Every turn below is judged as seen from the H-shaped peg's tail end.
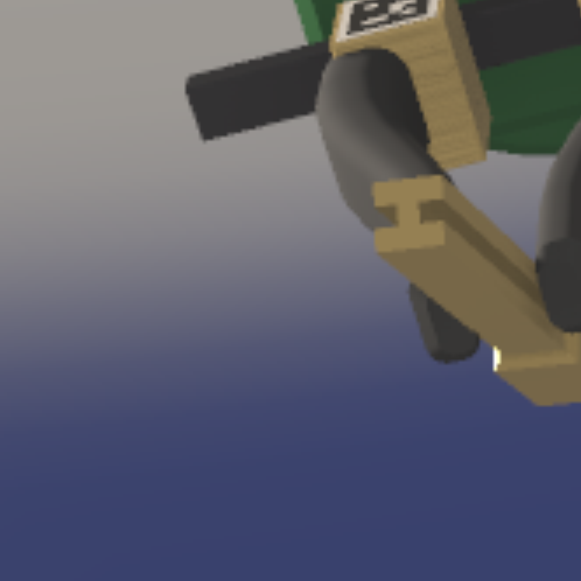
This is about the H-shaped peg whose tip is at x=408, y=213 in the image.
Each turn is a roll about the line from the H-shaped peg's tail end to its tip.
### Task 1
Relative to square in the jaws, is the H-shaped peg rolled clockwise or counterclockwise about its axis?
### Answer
Counterclockwise
